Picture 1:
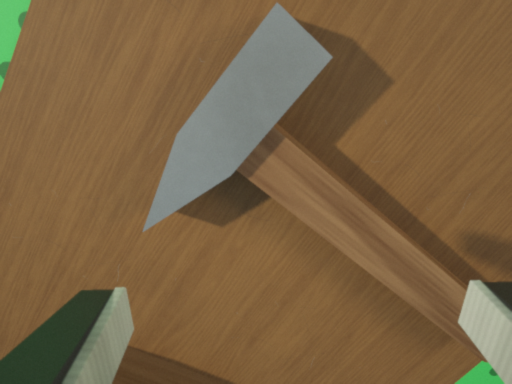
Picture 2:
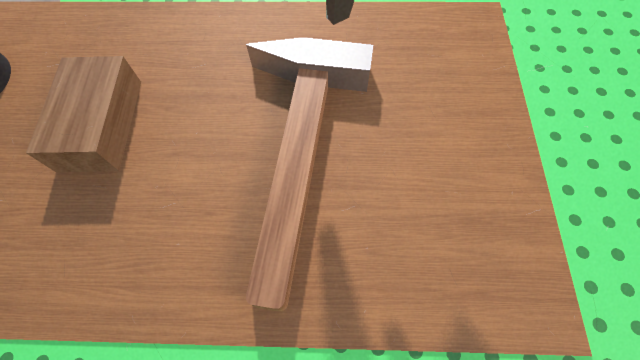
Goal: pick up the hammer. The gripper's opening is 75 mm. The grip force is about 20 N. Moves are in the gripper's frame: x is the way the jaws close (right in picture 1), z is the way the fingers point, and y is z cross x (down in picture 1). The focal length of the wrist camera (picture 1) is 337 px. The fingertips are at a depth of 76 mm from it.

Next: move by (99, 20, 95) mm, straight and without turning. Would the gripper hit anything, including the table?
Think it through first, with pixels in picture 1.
Path of the gripper's tip: (297, 304) to (465, 201)
Height above the table: 126 mm to 32 mm
Nothing is in the way.
Answer: No
